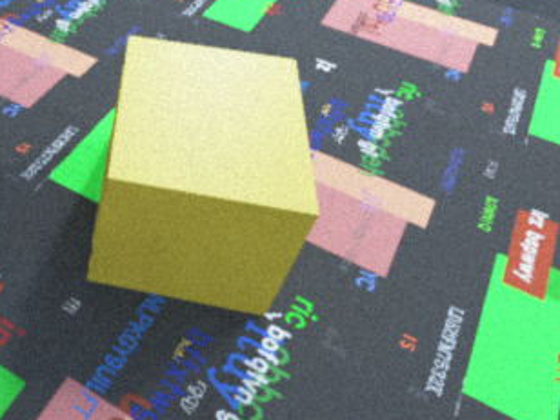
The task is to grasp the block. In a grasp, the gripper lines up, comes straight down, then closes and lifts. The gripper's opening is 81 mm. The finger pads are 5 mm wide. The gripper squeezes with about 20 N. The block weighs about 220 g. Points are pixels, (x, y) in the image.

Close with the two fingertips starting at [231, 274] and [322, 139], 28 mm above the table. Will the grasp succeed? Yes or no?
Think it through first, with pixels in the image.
Way in: clear.
The fingers overlap it by 24 mm from their tips.
They meet a corner or a slope.
That's too steep for friction to hold.
Answer: No
